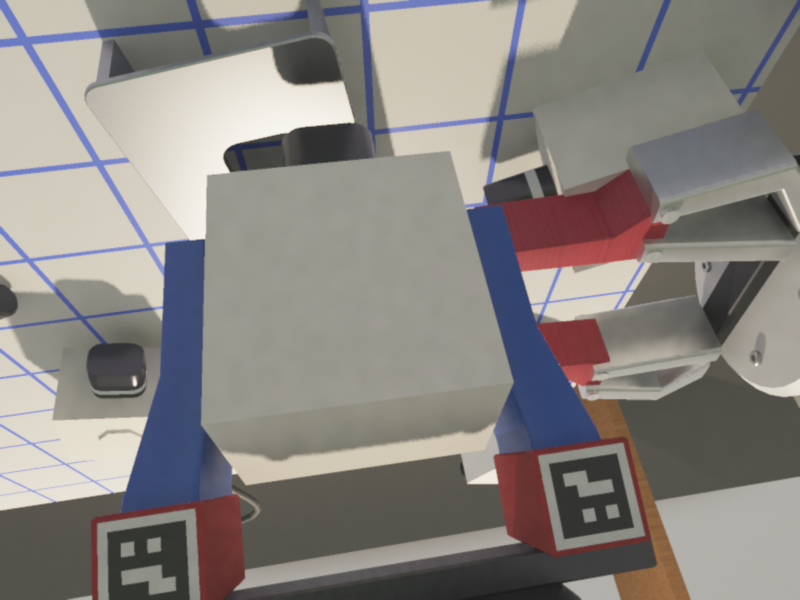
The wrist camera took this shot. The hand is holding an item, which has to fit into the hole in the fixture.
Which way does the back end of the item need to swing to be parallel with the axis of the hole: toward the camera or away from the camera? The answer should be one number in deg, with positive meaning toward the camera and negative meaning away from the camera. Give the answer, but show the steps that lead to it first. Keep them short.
Tip at (328, 148)
50 mm back along its center line: (351, 331)
If it were straight, that would be at (352, 331)
The difference has a component of 1.0 px toward the camera
At about 2.5 px/mm, that's 1.0 / 2.5 = 0.4 mm
Its back end leans asin(0.4 / 50) = 0° that way
Answer: 0
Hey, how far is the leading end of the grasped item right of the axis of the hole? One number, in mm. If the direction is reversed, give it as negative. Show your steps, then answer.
Tip at (328, 148), hole at (269, 161)
Gap along the axis ≈ 10.5 mm
Pushed straight in, it lands at (323, 117)
Its miss has a component of 58.0 px right
Scale that way ≈ 3.99 px/mm
Offset = 58.0 / 3.99 = 14.5 mm
Answer: 14.5
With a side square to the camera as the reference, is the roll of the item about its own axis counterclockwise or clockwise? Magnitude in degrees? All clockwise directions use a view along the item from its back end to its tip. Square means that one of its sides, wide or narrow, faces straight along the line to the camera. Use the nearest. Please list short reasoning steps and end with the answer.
Across its tip, its midline runs from (285, 152) to (370, 144)
Square to the camera, that would run from (285, 152) to (370, 143)
So it's rolled about 1° clockwise
Answer: clockwise, 1°
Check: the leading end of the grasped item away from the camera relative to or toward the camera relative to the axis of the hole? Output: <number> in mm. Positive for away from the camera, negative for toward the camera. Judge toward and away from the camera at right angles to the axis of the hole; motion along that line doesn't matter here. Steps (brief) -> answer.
Tip at (328, 148), hole at (269, 161)
Gap along the axis ≈ 10.5 mm
Pushed straight in, it lands at (323, 117)
Its miss has a component of 40.5 px toward the camera
Scale that way ≈ 2.98 px/mm
Offset = 40.5 / 2.98 = 13.6 mm
Answer: -13.6
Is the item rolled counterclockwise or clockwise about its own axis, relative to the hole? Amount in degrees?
clockwise, 9°
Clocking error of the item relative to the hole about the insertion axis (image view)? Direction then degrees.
CW 9 deg
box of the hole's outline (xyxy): [224, 134, 312, 185]
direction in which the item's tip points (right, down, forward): [-0.15, -0.84, 0.52]
